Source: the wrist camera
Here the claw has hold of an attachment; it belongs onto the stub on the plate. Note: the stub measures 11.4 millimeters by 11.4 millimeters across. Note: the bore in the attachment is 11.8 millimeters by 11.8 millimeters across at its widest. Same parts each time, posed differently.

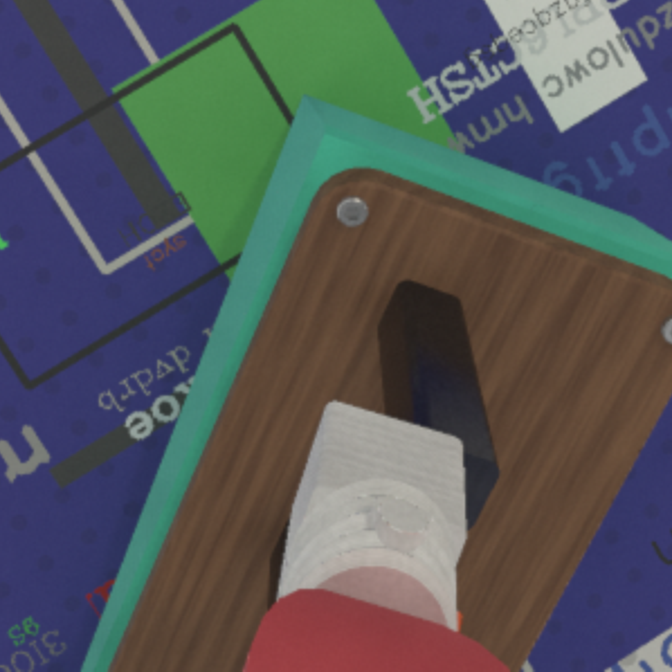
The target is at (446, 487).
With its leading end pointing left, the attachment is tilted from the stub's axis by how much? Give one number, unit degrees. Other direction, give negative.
-5
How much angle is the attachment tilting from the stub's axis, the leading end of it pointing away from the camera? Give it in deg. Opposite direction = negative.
+3
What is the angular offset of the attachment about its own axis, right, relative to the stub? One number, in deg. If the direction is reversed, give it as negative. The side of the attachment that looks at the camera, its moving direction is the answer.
-6
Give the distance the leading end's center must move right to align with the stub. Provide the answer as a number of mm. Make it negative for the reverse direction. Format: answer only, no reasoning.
+8.7
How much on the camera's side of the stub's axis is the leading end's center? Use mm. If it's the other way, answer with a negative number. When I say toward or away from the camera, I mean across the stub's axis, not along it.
+5.2
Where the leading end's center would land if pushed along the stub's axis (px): (375, 460)

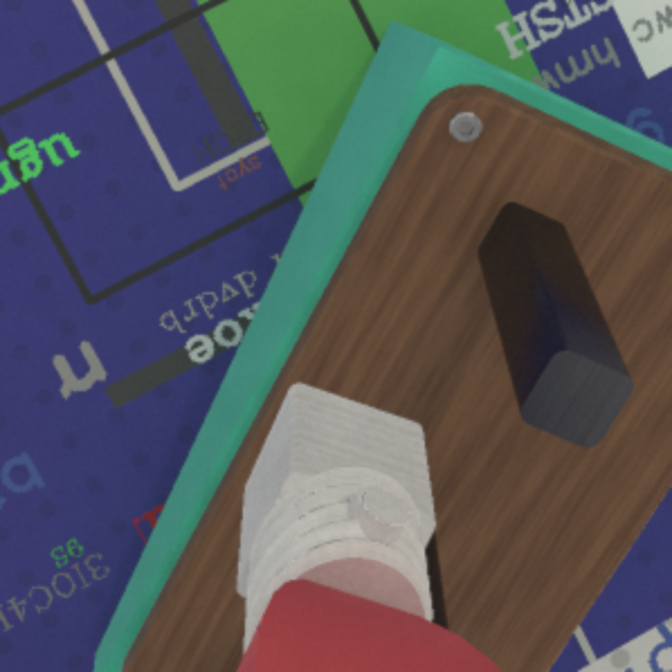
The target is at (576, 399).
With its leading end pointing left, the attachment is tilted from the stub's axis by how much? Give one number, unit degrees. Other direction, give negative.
0
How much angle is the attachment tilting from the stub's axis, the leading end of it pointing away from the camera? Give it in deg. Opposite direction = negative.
0
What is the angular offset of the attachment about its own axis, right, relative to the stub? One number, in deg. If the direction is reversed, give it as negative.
-4
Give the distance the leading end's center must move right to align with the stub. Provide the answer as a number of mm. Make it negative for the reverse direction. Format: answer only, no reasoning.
+31.2
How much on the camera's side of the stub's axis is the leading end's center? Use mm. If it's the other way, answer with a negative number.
-1.5
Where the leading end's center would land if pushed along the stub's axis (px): (332, 451)

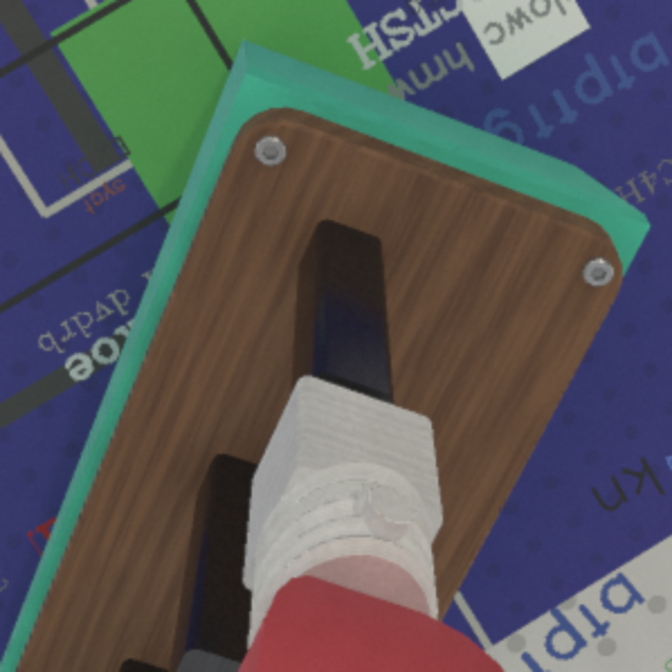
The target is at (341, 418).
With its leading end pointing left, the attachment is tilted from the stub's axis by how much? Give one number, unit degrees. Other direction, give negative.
0
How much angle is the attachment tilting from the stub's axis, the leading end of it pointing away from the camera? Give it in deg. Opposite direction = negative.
0
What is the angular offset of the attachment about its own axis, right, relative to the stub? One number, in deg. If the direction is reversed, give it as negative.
0
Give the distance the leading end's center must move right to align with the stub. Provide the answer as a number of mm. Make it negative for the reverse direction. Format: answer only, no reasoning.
0.0
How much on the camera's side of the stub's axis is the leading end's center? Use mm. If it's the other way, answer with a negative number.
0.0
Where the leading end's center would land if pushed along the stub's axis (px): (341, 418)

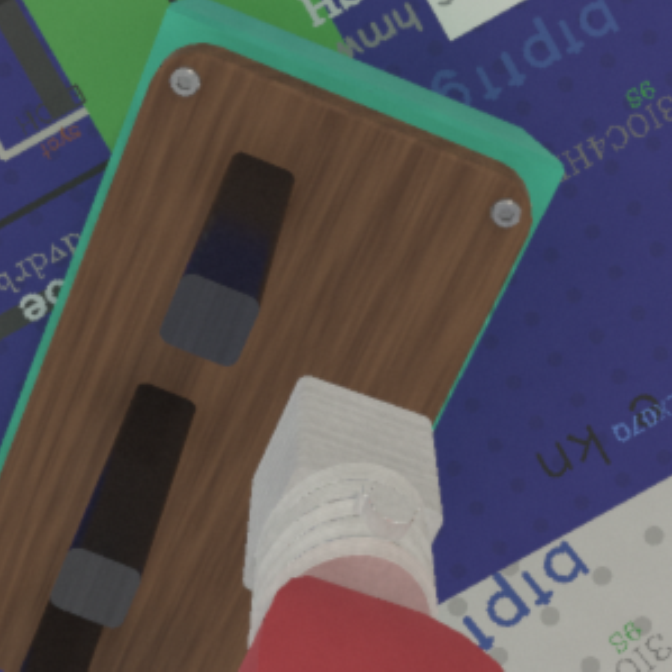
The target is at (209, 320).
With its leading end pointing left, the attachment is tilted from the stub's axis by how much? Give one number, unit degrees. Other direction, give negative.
+5
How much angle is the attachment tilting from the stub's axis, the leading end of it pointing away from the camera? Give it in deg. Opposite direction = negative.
-1
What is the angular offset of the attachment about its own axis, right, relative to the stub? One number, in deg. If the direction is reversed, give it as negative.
0
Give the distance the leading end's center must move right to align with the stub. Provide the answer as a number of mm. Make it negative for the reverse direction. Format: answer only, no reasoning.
-20.4
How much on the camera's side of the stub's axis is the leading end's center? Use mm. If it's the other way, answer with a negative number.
-5.1
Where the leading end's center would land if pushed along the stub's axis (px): (349, 387)

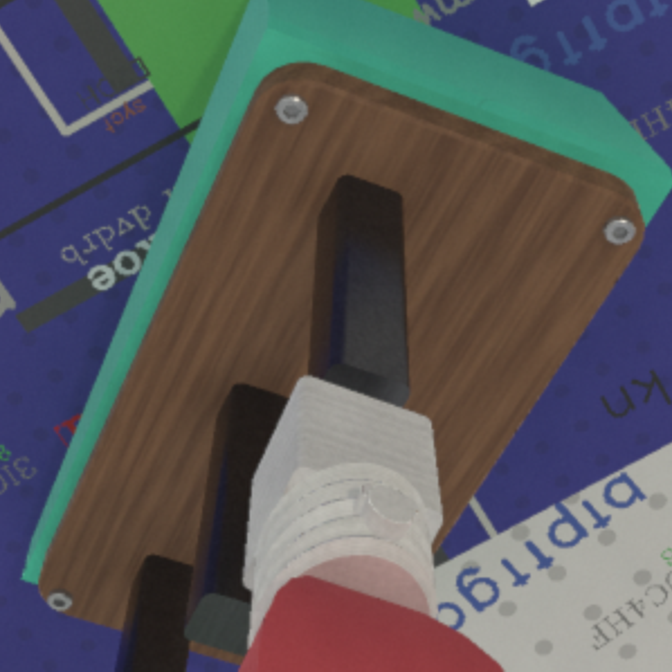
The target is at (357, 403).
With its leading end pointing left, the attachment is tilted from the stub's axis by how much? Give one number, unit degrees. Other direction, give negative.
+1
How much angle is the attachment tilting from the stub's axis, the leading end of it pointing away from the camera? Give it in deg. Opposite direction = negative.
+9
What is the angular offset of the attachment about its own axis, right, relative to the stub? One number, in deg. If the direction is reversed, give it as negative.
-1
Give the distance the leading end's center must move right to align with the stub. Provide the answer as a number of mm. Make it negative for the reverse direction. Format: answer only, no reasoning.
+1.9
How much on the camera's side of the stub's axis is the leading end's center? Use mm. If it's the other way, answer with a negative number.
+0.6
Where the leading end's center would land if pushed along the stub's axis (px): (342, 399)

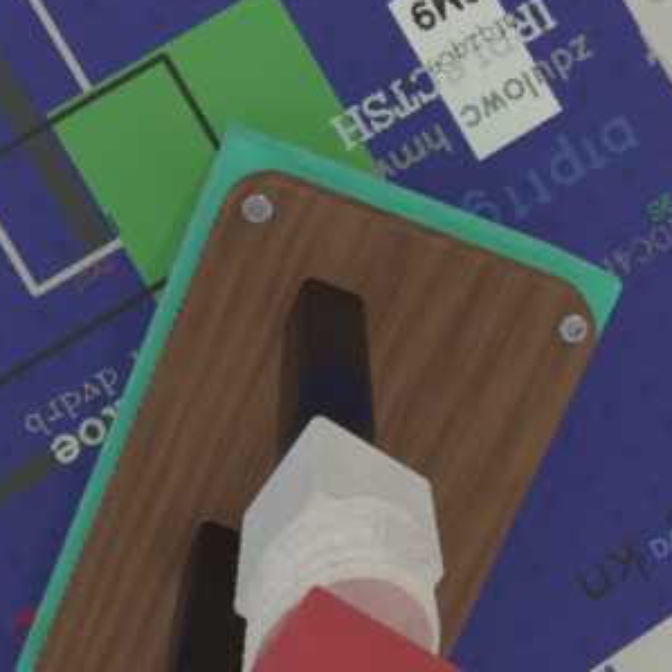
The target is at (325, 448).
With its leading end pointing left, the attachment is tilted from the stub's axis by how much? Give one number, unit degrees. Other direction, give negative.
0
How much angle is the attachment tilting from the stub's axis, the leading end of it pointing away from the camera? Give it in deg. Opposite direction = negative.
0
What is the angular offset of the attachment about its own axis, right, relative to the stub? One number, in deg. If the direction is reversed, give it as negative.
+12
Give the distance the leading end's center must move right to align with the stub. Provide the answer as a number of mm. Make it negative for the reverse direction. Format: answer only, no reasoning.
-1.3
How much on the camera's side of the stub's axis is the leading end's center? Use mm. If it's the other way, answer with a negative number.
-1.2
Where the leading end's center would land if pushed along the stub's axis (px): (335, 457)
